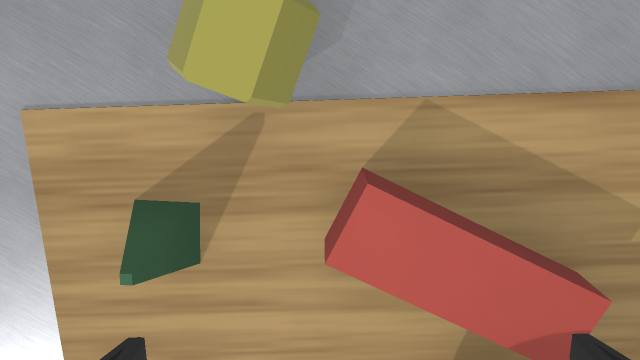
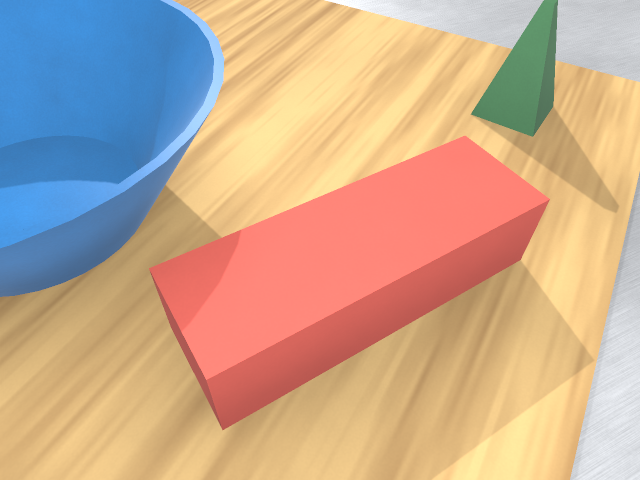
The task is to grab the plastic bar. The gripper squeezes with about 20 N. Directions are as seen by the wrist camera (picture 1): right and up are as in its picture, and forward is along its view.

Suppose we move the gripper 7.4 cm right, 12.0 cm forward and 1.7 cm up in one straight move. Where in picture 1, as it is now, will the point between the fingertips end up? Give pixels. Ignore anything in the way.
(494, 227)

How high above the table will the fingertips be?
1.0 cm

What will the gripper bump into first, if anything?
The plastic bar

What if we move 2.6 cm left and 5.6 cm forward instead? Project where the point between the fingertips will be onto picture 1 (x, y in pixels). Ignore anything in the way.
(270, 294)
